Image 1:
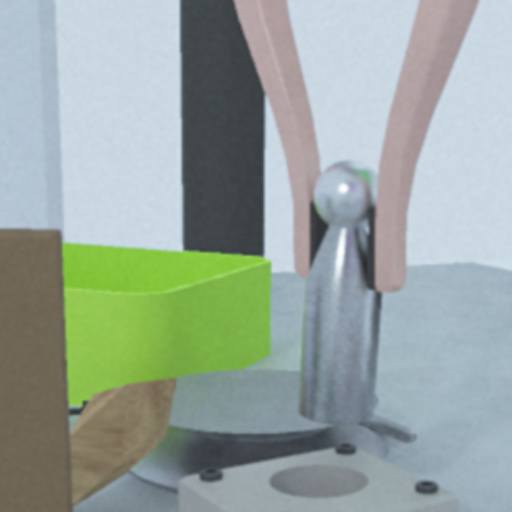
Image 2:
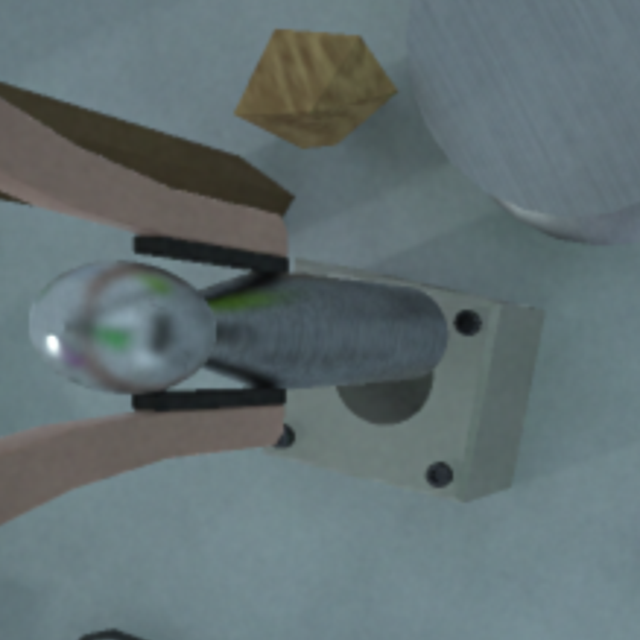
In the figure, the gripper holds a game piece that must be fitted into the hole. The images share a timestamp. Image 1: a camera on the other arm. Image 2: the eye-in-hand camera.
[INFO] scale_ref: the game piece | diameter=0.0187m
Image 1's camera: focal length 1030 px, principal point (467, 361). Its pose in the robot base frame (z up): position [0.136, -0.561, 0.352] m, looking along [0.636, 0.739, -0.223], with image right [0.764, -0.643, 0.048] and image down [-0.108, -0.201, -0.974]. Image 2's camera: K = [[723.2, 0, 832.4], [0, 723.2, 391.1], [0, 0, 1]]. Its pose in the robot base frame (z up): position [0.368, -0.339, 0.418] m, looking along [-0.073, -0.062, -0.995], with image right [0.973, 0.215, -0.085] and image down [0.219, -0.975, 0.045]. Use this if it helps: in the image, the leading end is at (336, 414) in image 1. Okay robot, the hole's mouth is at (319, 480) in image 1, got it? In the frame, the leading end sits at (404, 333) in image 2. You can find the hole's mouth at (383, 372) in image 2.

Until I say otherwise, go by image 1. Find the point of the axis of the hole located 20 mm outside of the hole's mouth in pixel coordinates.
(320, 398)
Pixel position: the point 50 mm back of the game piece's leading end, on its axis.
(348, 211)
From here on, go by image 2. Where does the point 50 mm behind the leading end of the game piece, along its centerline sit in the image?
(157, 328)
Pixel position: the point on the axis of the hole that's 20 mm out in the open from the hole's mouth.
(309, 374)
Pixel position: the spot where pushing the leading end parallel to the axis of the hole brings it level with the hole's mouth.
(441, 335)
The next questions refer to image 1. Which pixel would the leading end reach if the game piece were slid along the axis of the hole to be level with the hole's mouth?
(335, 459)
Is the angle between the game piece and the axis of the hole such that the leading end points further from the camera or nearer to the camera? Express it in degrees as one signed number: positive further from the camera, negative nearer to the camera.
0
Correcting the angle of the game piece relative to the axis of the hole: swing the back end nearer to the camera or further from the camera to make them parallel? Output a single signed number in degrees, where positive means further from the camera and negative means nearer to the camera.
0
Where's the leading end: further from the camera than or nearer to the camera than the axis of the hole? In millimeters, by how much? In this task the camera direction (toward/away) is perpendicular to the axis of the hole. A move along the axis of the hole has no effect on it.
Further, 15.3 mm
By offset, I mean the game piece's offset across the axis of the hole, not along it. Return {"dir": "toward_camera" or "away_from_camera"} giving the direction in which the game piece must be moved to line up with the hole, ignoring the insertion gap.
{"dir": "toward_camera"}
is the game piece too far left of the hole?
no
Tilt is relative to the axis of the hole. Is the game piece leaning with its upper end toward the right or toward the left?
Its upper end is leaning toward the right.
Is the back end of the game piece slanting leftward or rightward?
It slants rightward.
